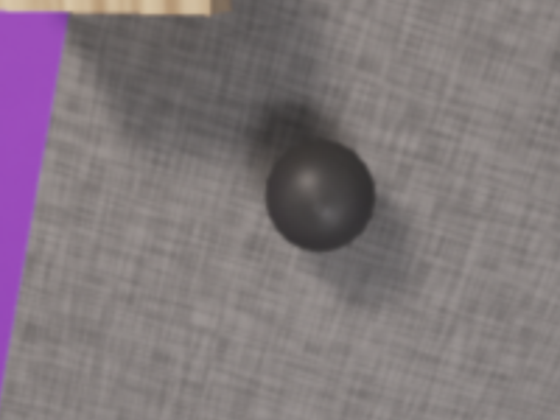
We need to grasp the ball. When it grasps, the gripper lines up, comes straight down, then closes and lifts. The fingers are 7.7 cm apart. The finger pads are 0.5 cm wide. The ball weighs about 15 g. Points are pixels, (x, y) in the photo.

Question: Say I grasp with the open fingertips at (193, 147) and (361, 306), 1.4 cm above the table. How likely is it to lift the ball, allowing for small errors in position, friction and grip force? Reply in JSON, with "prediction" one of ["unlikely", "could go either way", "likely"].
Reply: {"prediction": "unlikely"}
